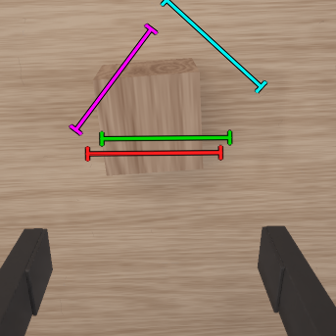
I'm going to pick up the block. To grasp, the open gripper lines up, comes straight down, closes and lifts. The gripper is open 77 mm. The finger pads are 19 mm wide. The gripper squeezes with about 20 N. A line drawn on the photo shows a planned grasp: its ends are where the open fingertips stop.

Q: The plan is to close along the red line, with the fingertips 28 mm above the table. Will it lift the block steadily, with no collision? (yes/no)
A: yes
